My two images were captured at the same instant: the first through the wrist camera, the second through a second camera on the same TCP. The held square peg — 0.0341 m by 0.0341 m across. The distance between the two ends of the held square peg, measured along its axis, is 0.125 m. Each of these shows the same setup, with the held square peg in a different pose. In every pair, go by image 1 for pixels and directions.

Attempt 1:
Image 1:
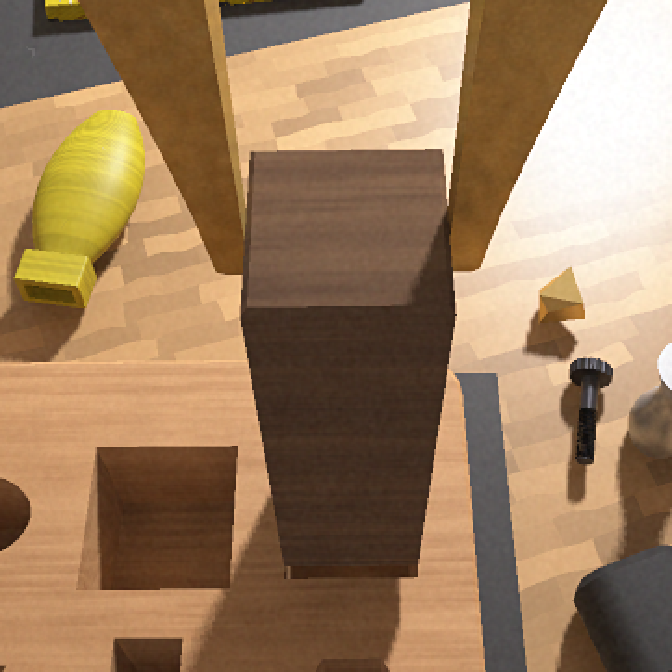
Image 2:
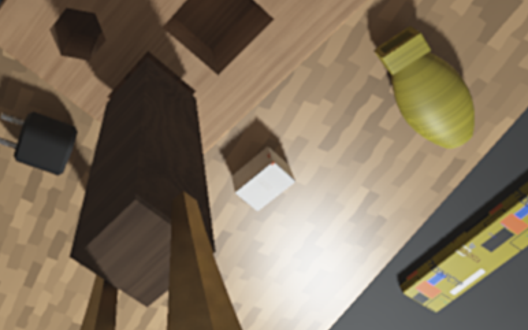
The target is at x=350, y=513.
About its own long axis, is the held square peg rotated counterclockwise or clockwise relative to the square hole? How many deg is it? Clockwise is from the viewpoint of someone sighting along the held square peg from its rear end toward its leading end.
0 deg

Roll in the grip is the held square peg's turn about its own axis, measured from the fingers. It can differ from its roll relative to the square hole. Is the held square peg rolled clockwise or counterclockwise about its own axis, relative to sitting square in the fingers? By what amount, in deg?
0 deg

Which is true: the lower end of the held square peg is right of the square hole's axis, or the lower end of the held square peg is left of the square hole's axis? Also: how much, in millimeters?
0.0 mm

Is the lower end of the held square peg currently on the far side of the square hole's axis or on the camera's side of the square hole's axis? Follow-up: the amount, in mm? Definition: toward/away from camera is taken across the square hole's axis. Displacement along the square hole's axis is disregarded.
0.0 mm

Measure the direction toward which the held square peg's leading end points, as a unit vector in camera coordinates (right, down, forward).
[0.01, 0.57, 0.82]

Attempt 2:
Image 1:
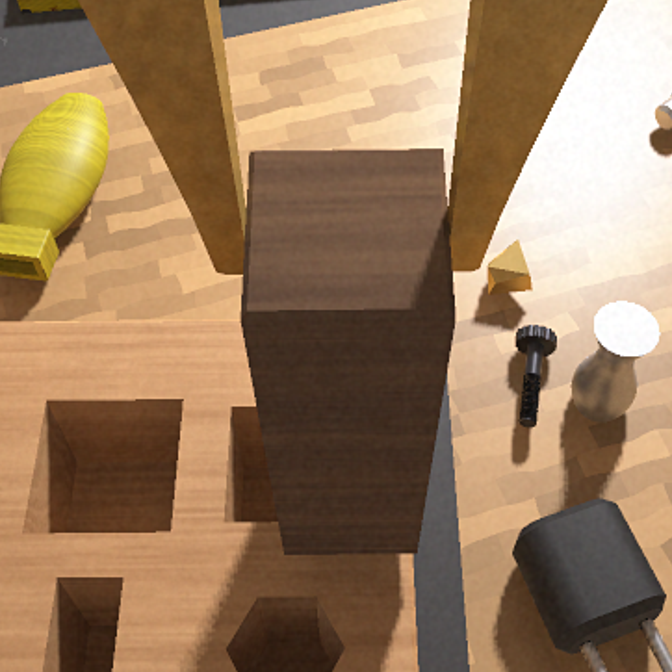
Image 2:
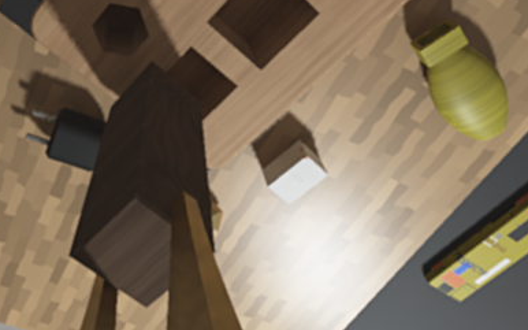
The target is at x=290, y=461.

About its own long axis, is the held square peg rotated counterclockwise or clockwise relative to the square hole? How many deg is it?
0 deg

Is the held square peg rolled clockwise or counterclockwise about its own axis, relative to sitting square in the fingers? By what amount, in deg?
0 deg

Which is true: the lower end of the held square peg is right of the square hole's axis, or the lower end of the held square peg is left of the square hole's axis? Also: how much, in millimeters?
right, 15.7 mm

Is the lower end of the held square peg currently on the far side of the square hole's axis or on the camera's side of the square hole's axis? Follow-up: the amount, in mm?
camera's side, 13.5 mm

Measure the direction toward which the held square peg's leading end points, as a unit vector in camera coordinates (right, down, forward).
[0.01, 0.55, 0.84]
